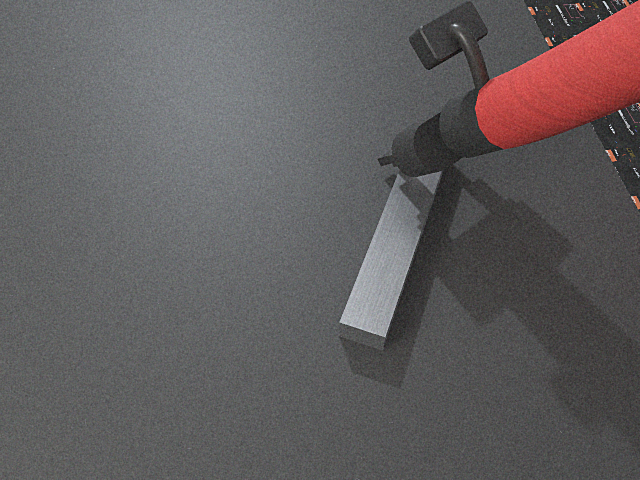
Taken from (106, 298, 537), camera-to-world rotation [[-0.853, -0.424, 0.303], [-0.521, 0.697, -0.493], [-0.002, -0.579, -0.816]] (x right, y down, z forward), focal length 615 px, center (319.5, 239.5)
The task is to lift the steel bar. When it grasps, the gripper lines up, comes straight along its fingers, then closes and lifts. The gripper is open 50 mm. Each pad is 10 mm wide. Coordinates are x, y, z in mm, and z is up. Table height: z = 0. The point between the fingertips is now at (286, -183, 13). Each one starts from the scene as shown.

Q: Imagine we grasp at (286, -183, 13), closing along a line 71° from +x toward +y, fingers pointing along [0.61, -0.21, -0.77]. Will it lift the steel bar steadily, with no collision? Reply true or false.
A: false

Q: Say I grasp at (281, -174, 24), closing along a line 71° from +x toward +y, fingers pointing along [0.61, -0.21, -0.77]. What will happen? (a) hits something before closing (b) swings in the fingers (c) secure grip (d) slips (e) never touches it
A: d
